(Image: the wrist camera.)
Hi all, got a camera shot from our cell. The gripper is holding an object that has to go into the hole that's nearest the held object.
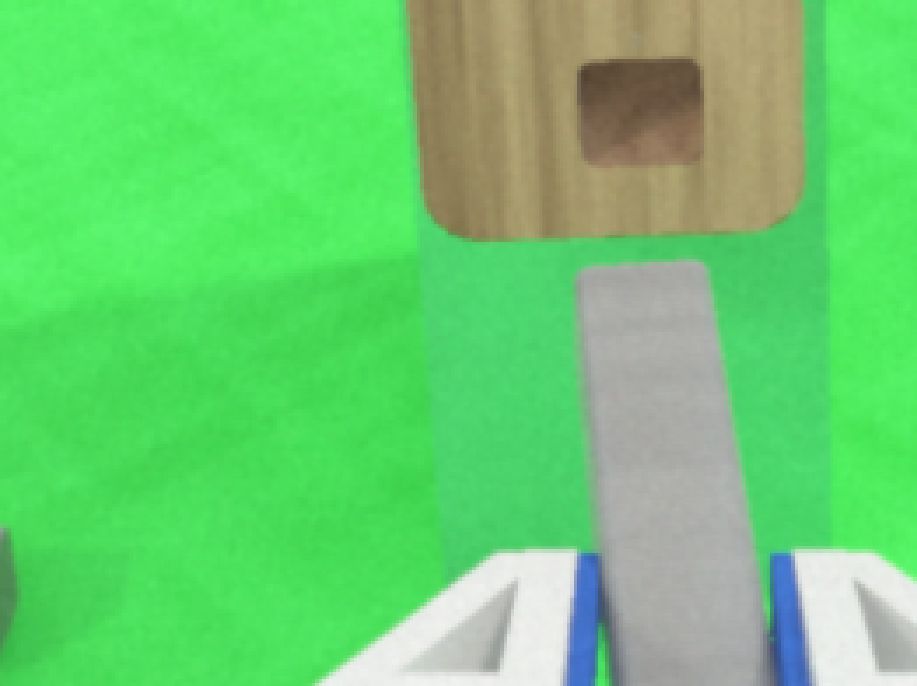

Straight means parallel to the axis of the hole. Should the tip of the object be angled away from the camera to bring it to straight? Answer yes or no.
yes
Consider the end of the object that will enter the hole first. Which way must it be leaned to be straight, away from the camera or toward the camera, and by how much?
Away from the camera, 5°
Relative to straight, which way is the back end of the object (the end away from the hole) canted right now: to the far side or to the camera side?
Far side
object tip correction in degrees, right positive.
5
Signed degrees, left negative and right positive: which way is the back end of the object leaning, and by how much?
+5°
